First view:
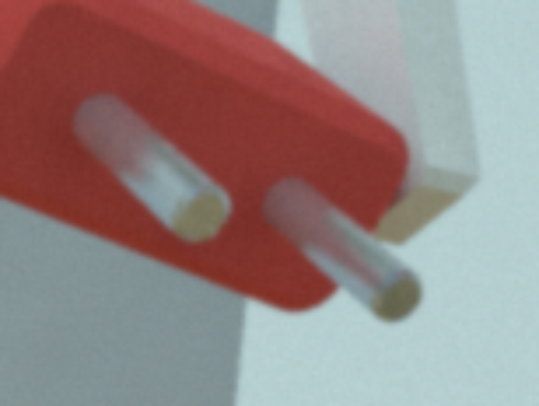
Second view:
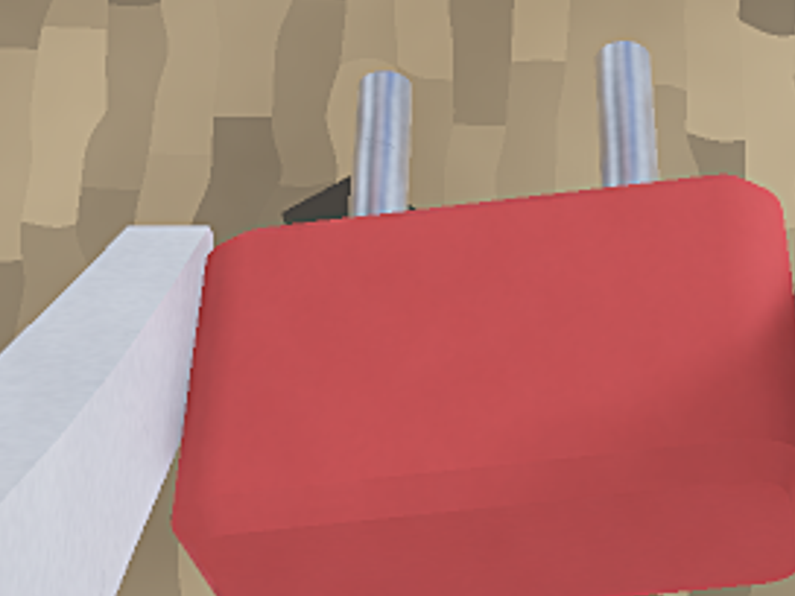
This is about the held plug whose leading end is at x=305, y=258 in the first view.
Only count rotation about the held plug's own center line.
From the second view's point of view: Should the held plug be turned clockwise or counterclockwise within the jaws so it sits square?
clockwise

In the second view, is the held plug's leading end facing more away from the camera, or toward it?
away

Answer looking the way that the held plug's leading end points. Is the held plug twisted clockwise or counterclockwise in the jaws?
counterclockwise

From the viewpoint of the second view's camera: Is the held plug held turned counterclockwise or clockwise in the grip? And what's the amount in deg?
counterclockwise, 9°

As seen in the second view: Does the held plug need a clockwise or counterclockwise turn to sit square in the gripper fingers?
clockwise
